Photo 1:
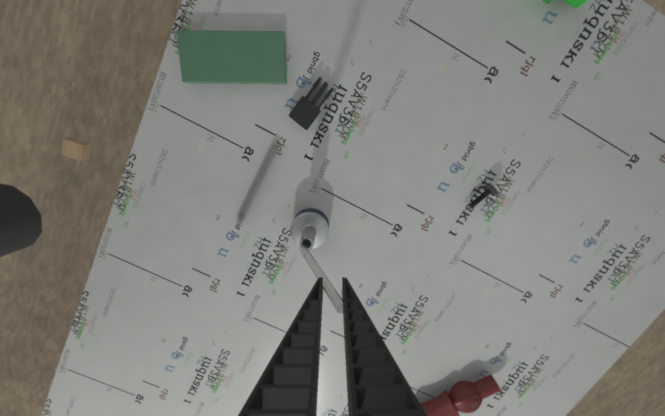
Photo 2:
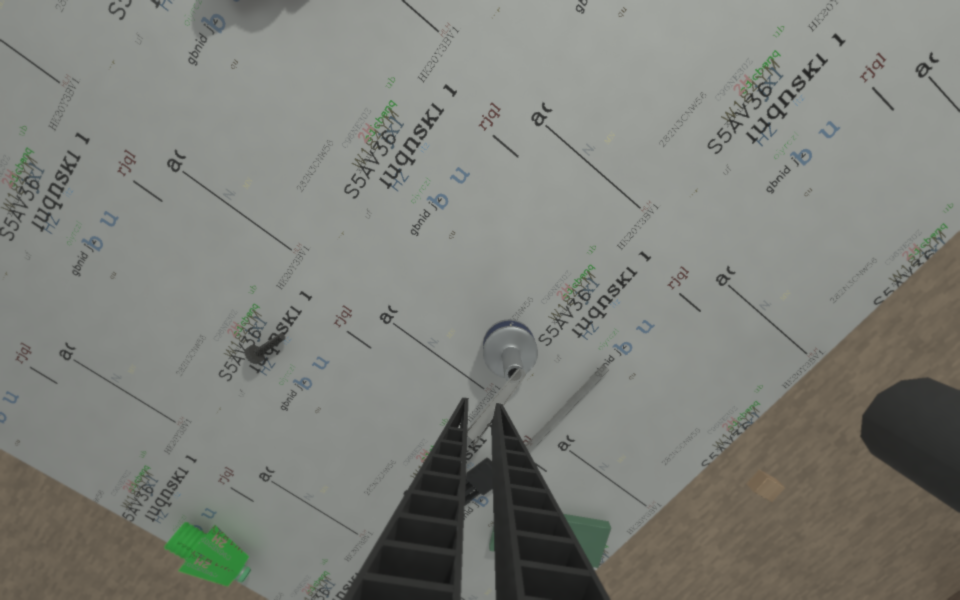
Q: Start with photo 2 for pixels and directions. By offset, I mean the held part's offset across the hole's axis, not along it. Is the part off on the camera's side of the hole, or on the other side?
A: the camera's side
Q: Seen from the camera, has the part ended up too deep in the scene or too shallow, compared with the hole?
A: Too shallow
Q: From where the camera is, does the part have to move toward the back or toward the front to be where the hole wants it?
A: back
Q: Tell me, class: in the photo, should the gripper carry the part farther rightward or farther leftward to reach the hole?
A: It should carry it farther leftward.
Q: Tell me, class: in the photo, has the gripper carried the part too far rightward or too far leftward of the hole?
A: It has carried it too far rightward.
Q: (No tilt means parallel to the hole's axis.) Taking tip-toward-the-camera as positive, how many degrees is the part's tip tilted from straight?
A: -10 degrees
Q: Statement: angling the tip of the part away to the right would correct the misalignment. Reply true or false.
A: false
